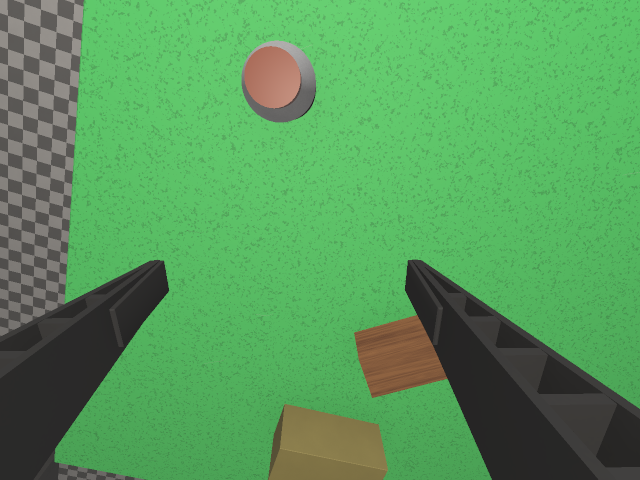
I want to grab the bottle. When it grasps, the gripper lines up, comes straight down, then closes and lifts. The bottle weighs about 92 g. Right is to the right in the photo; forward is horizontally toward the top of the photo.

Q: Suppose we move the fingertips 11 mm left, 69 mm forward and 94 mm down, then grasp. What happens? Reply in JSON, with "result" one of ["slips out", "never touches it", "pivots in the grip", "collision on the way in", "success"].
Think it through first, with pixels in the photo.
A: Open fingertips: [197, 83] and [354, 84]
Their height above the table: 87 mm
Way in: clear.
The fingers overlap it by 16 mm from their tips.
Width at the pads: 27 mm
Once gripped, the pads press on it head-on.
Weight: about 92 g
Center of mass: [282, 86], 1 mm horizontally from the middle of where it's gripped
The pads can hold that.
Answer: {"result": "success"}

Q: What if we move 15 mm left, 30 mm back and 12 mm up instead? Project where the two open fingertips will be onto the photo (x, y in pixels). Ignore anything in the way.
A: [124, 368] and [364, 366]

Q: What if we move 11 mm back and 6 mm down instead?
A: [178, 294] and [399, 293]

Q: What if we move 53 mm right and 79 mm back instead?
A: [316, 436] and [508, 434]

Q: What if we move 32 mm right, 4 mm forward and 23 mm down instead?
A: [265, 240] and [469, 240]

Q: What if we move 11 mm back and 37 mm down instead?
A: [203, 261] and [384, 260]

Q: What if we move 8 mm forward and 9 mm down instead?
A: [174, 245] and [401, 245]

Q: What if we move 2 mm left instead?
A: [162, 275] and [401, 275]
